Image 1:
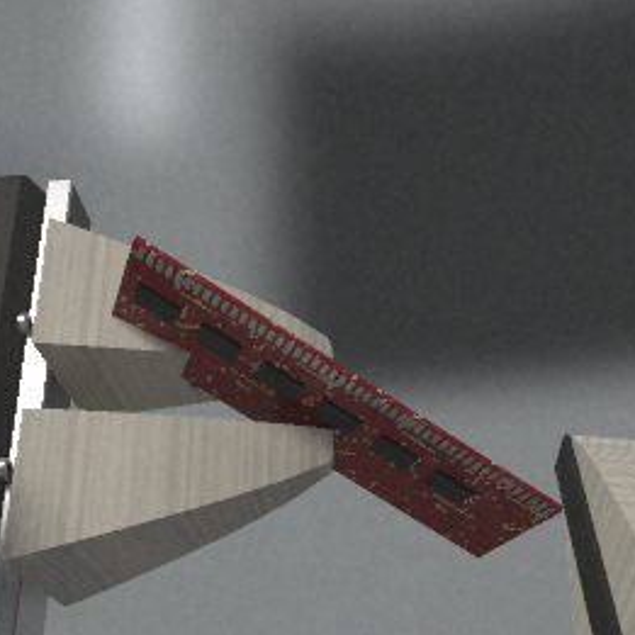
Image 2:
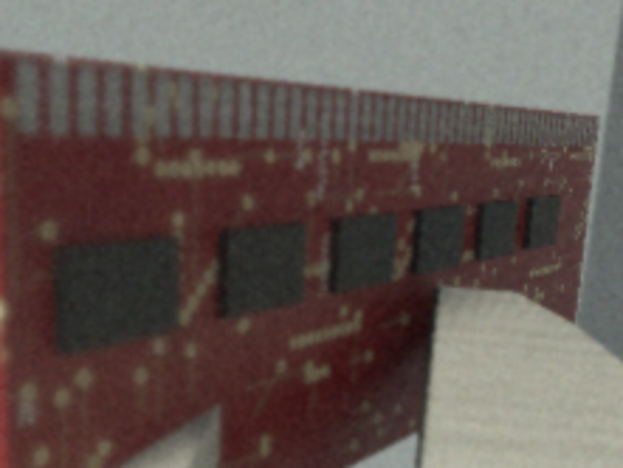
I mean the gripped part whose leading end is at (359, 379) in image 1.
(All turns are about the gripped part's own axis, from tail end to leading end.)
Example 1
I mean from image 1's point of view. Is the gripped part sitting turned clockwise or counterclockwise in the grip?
clockwise

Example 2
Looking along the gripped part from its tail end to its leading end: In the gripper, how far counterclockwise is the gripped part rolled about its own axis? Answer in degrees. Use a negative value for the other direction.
25.2

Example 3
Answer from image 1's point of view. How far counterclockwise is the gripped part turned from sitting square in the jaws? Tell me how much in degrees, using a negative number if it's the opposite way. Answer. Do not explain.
-25.2

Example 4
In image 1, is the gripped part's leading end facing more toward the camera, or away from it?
toward
